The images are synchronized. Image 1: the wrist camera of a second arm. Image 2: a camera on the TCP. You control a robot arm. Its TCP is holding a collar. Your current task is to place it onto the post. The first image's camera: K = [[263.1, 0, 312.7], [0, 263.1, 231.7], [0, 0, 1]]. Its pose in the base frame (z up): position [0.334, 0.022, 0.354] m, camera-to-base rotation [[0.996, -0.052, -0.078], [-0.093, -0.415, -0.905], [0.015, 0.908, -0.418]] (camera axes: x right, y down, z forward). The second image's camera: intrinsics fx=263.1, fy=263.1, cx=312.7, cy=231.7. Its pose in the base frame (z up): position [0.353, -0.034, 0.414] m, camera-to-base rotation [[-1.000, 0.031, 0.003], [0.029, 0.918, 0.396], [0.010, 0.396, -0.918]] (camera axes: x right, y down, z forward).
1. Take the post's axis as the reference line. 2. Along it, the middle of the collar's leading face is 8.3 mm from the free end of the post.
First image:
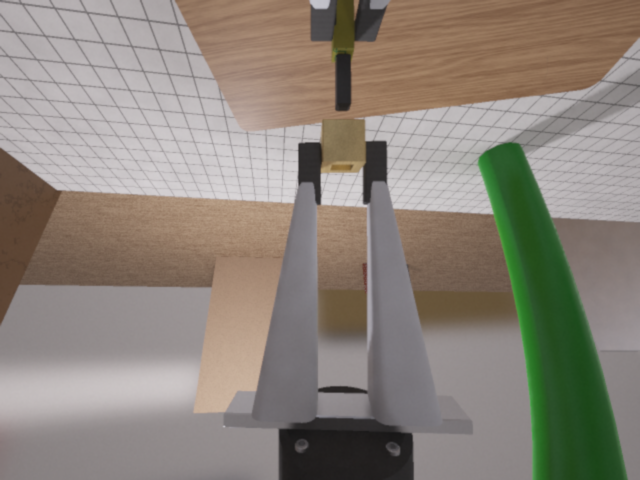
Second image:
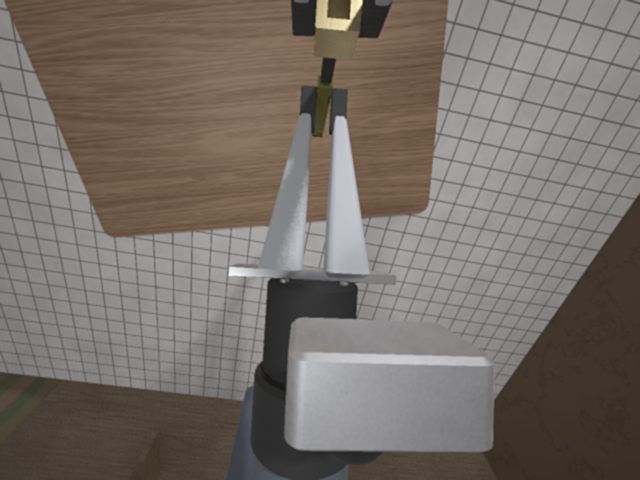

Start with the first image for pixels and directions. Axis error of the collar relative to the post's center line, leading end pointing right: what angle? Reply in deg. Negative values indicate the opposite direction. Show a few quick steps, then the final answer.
Leading end at [341, 128]
10 mm back along its center line: [341, 149]
If it were straight, that would be at [341, 149]
The difference has a component of 0.0 px left
At about 2.19 px/mm, that's 0.0 / 2.19 = 0.0 mm
Its tail end leans asin(0.0 / 10) = 0° that way
Answer: 0
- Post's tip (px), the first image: [343, 109]
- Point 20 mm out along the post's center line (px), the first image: [343, 152]
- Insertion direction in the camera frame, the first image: [0.00, -1.00, 0.03]
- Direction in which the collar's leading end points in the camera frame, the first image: [0.00, -1.00, 0.03]
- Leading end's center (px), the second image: [333, 39]
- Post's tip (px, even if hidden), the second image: [330, 51]
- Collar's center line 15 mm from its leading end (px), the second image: [338, 13]
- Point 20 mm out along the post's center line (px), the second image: [335, 21]
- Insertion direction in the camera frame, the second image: [-0.04, -0.01, 1.00]
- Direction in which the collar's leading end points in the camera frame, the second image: [-0.04, -0.01, 1.00]
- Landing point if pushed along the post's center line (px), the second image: [331, 50]
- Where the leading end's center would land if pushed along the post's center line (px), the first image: [341, 110]

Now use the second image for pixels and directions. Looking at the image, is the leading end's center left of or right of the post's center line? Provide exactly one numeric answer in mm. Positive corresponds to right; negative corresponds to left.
0.7
